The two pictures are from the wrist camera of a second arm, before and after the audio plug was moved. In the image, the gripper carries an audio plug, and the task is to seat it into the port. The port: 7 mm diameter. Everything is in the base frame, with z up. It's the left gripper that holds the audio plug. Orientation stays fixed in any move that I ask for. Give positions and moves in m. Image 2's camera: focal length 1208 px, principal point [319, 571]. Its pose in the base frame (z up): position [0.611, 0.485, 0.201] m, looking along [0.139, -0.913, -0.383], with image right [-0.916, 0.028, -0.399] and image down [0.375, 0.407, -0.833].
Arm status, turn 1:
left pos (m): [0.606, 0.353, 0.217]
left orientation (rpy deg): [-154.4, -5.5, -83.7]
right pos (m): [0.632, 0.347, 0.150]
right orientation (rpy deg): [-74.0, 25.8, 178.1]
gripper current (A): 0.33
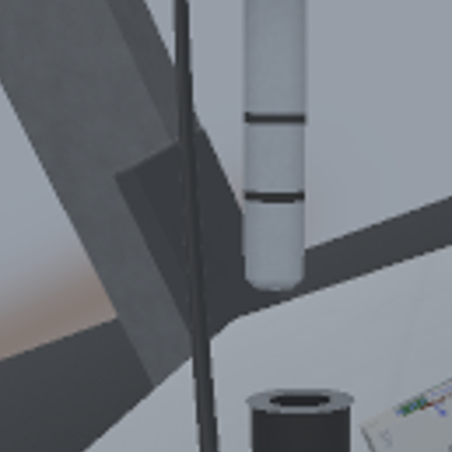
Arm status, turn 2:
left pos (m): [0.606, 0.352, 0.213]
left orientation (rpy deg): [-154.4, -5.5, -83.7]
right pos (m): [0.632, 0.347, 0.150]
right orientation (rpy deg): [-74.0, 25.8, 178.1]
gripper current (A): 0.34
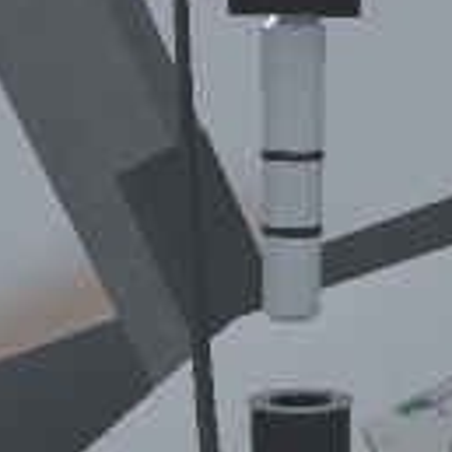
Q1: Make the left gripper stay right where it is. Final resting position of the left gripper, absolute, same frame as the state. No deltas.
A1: [0.606, 0.352, 0.213]
